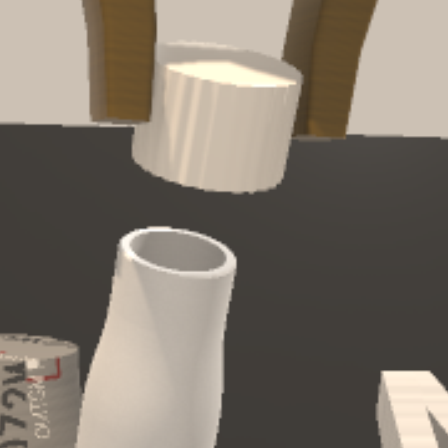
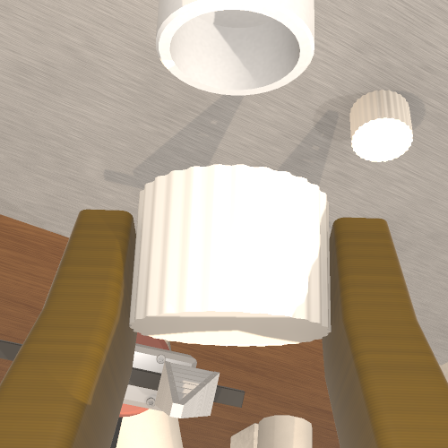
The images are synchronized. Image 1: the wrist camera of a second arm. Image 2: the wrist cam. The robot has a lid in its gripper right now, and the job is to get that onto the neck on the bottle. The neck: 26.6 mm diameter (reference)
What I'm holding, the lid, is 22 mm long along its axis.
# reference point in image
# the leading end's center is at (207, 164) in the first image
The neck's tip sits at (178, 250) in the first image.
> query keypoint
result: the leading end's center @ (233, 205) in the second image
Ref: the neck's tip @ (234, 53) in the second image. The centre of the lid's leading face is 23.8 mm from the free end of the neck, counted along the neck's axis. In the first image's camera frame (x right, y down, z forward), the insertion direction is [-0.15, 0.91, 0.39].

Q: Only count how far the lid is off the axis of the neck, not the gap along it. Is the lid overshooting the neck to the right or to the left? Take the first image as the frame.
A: right
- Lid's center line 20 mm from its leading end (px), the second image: (230, 321)
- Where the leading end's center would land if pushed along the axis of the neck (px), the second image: (237, 83)
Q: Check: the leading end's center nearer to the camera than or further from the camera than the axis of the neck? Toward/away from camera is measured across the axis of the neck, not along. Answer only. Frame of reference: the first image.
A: Nearer
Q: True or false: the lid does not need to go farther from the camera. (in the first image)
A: False
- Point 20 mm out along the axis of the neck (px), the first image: (192, 166)
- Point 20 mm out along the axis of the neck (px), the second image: (231, 162)
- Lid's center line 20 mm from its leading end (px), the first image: (223, 71)
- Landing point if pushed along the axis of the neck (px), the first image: (188, 267)
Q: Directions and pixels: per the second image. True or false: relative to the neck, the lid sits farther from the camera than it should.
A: True
